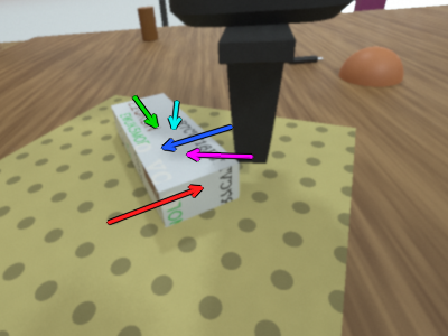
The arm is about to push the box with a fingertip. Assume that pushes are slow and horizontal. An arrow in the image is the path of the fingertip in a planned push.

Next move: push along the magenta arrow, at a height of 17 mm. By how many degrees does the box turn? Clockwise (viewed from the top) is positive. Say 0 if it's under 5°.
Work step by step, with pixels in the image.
The push goes from (251, 156) to (189, 154).
In the image, it goes mostly left.
The center of mass is at (164, 144). Projected to the push's height, it's at (163, 138).
The push's line passes below the center of mass.
Pushing left, below the center of mass, turns it clockwise.
Answer: 21
